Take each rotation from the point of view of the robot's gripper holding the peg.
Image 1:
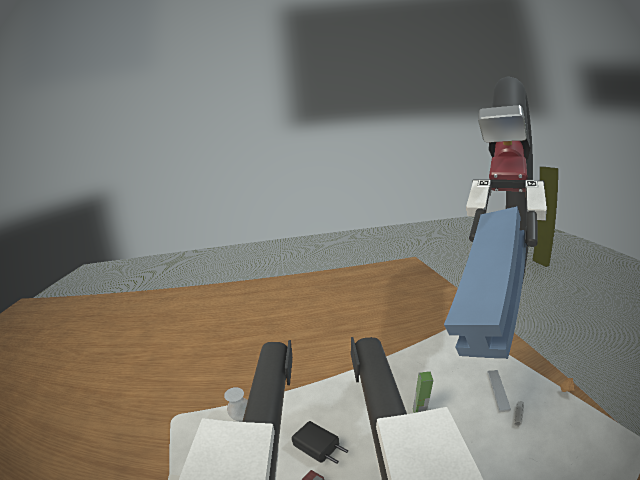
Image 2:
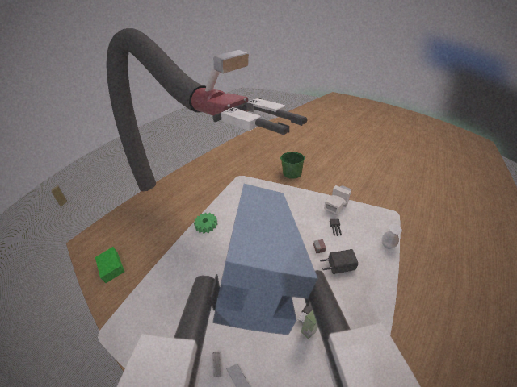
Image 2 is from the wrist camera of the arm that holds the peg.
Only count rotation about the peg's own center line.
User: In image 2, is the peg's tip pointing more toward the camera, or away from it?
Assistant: Away
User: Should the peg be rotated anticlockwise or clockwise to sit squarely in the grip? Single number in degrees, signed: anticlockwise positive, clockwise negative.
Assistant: 17
